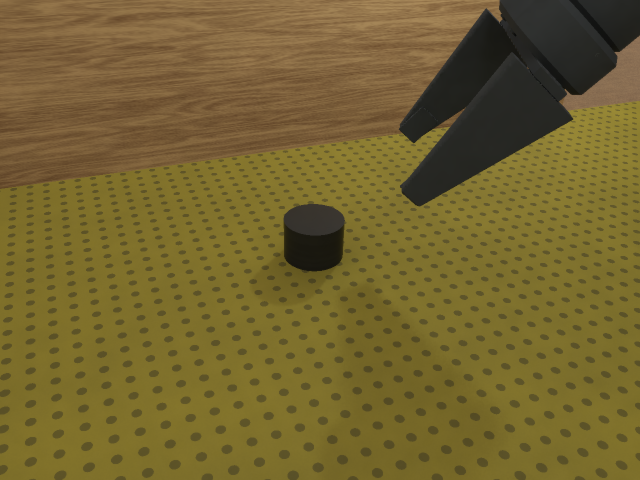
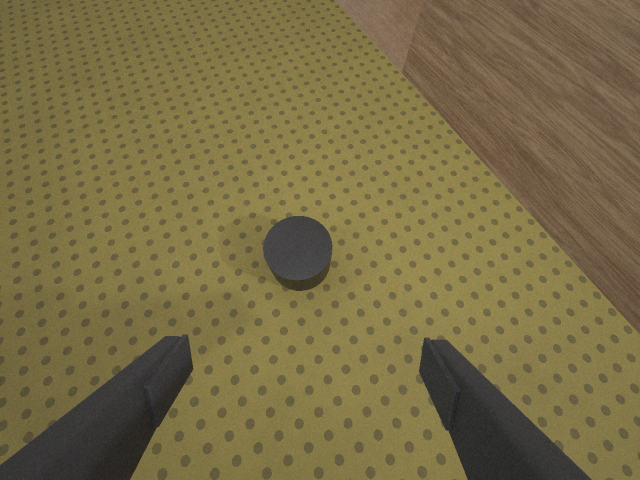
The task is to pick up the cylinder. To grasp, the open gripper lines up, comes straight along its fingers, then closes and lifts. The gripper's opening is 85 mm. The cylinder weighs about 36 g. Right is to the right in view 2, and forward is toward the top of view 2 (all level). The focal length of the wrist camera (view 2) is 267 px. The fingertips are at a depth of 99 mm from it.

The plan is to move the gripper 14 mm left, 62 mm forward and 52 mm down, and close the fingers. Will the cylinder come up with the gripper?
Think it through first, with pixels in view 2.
Open fingertips: [222, 246] and [355, 247]
Their height above the table: 20 mm
Way in: clear.
The fingers overlap it by 18 mm from their tips.
Width at the pads: 41 mm
Once gripped, the pads press on it head-on.
Weight: about 36 g
Center of mass: [299, 254]
The pads can hold that.
Answer: Yes.

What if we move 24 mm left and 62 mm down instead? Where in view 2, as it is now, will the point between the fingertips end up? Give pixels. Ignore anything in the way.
[268, 352]

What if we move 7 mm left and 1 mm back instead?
[287, 356]
